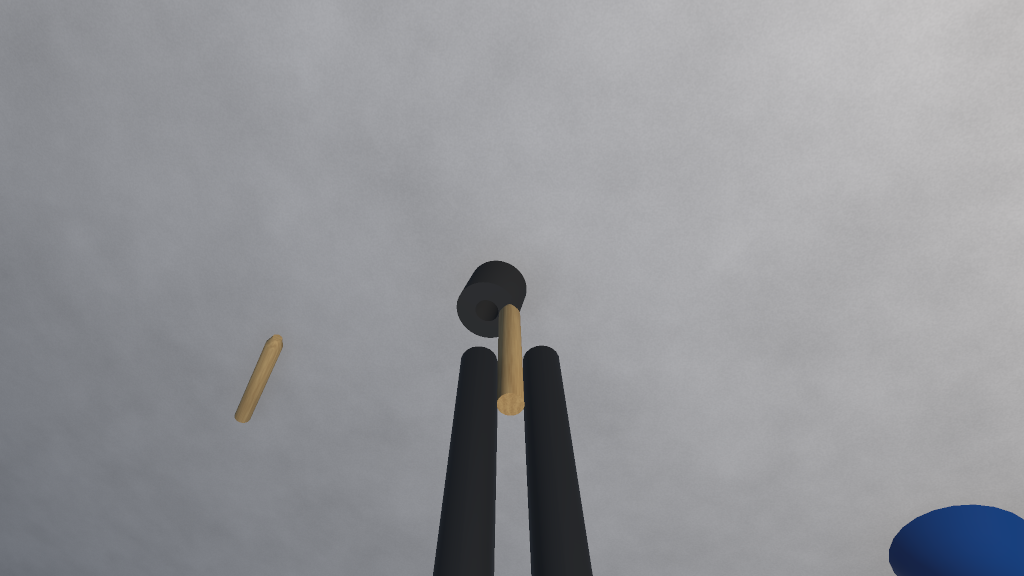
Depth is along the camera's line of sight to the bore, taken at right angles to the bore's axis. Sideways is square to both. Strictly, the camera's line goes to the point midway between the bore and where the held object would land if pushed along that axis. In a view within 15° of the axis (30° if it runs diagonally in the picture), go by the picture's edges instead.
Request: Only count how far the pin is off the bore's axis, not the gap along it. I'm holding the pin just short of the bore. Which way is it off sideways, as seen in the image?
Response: Right.

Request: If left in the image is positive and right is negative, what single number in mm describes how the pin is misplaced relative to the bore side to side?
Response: -7 mm

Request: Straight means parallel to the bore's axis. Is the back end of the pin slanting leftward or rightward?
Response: It slants rightward.

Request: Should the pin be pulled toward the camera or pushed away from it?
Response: pushed

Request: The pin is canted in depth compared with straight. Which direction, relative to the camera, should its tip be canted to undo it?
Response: Toward the camera
